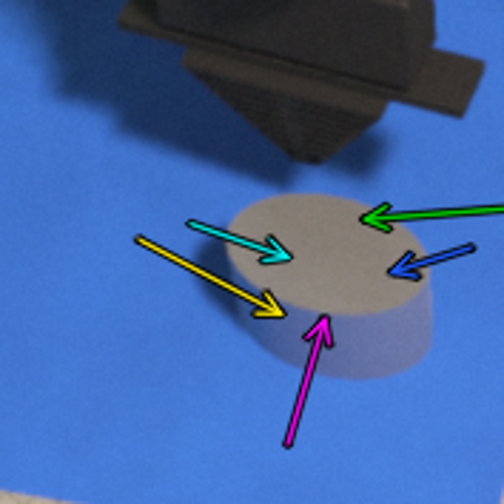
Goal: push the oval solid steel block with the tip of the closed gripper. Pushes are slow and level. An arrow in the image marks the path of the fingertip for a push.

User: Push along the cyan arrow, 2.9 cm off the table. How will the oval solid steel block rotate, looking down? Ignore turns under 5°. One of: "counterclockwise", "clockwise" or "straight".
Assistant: straight
